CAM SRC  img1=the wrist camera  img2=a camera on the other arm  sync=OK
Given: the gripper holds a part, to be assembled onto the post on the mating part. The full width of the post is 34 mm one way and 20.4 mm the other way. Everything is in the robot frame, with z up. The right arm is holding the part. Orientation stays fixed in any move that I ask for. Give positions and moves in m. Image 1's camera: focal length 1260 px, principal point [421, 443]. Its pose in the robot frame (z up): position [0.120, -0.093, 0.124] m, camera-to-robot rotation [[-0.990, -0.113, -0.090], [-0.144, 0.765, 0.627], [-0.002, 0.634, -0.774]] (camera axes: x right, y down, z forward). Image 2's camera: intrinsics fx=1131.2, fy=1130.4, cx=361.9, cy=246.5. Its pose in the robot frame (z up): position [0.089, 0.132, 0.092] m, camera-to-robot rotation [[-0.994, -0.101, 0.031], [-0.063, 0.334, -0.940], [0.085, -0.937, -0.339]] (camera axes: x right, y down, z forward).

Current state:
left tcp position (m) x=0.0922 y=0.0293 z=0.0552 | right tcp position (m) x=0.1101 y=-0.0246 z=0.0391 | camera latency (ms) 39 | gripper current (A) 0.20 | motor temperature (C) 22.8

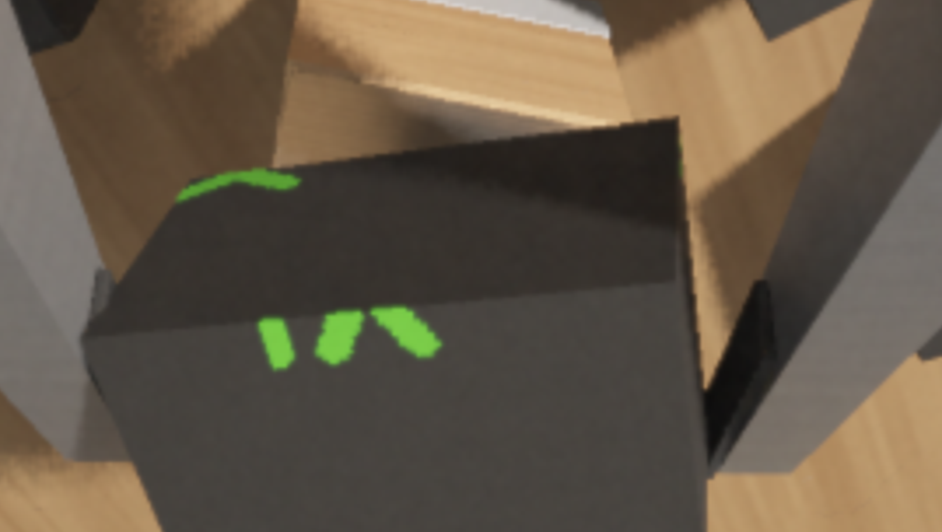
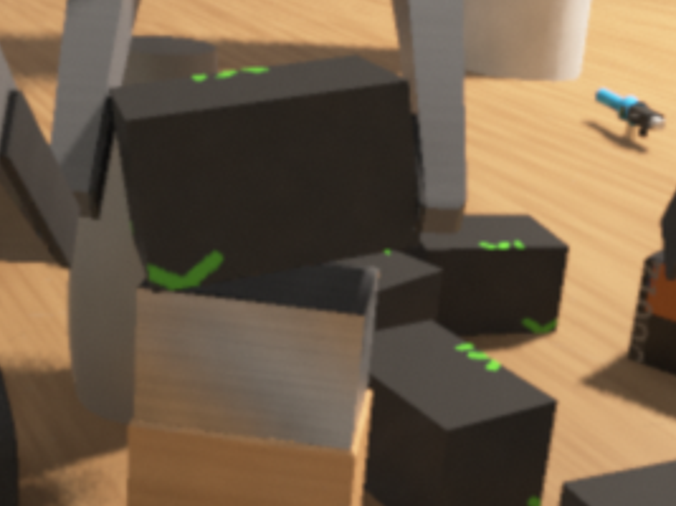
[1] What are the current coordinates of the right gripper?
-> x=0.1101 y=-0.0246 z=0.0391
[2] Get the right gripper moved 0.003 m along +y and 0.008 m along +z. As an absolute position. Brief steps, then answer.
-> Now at x=0.1101 y=-0.0246 z=0.0391
Move by x=0.0000 y=0.0030 z=0.0080
x: 0.1101 + 0.0000 = 0.1101
y: -0.0246 + 0.0030 = -0.0216
z: 0.0391 + 0.0080 = 0.0471
=> x=0.1101 y=-0.0216 z=0.0471
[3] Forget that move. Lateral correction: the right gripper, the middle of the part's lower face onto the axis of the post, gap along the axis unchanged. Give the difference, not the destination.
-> x=0.0003 y=0.0045 z=0.0000
